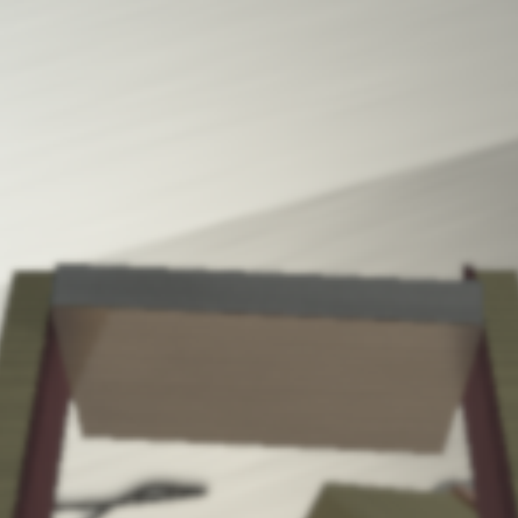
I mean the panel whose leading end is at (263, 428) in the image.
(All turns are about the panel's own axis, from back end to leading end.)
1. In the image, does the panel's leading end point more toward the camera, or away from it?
away
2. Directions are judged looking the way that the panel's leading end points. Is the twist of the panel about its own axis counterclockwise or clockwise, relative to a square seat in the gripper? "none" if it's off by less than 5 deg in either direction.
none
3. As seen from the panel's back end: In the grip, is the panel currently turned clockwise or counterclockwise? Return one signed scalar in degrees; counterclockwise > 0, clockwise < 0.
-2
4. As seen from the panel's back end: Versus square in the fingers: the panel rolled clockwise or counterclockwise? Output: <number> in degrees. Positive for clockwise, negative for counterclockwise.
2
